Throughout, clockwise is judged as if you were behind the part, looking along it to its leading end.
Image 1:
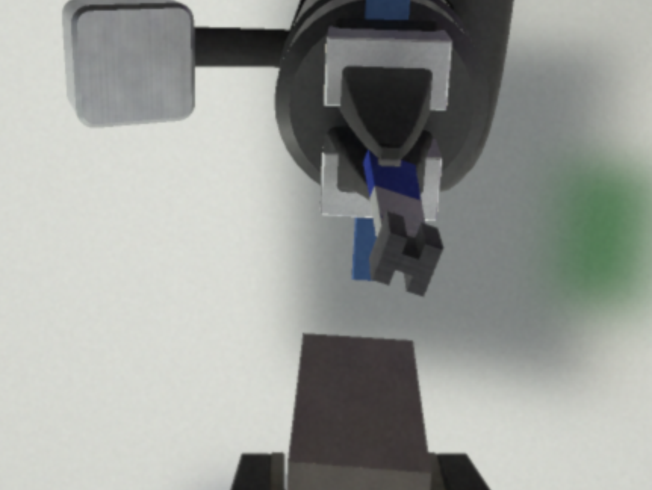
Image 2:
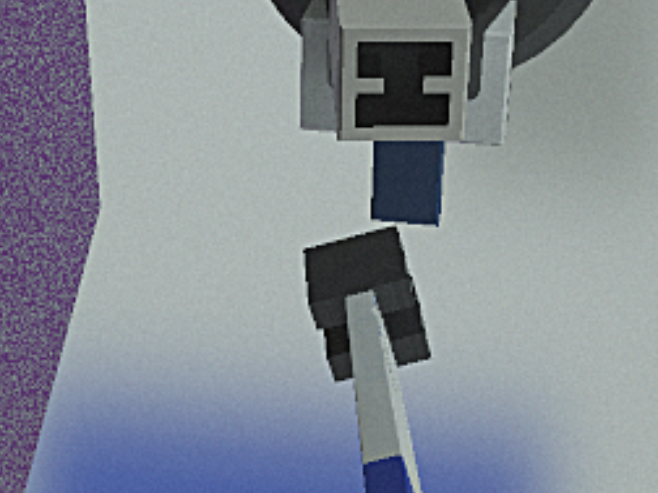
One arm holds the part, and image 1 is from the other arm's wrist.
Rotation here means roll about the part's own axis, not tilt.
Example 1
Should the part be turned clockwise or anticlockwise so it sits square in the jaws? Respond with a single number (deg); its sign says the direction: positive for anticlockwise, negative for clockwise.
-16
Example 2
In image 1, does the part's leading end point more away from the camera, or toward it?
toward
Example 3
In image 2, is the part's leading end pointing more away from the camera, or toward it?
away
